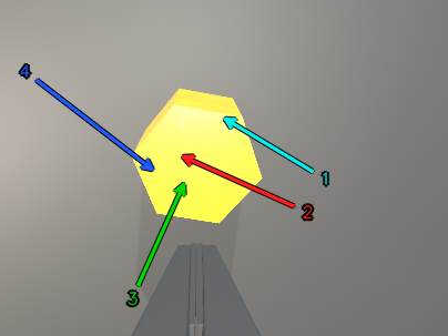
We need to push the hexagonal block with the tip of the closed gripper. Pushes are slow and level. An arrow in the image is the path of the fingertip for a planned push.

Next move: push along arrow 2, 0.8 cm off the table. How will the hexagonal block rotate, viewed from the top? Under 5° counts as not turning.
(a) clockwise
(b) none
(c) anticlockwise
a
